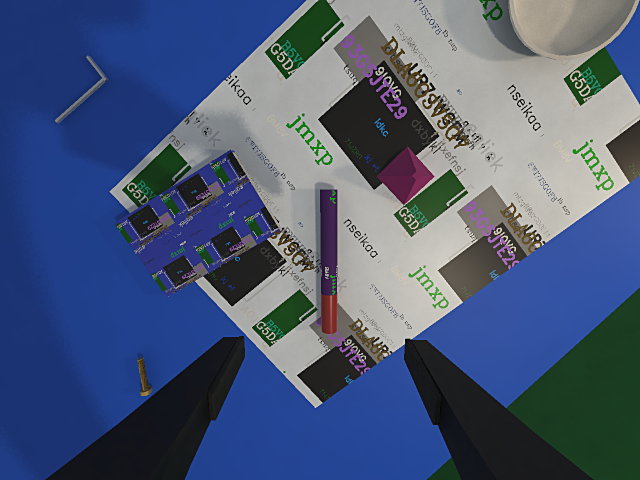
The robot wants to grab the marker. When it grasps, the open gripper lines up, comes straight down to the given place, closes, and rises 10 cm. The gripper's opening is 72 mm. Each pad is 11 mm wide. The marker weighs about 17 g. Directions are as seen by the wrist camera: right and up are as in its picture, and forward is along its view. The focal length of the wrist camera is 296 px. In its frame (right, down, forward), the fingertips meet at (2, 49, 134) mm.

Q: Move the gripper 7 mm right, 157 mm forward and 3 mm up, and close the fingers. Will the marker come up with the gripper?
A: Yes

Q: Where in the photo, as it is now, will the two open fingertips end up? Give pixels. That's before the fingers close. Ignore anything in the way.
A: (292, 286) and (365, 286)
